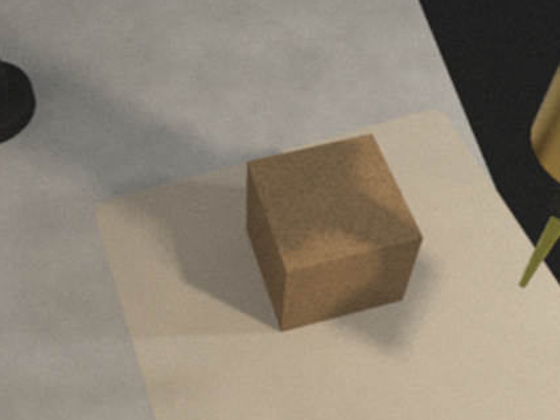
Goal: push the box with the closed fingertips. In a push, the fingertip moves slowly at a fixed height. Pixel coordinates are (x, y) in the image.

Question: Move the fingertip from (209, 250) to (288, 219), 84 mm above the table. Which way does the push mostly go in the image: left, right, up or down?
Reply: right

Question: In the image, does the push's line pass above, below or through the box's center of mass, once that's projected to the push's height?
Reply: Through it

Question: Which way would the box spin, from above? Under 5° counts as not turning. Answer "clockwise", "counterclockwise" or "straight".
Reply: straight
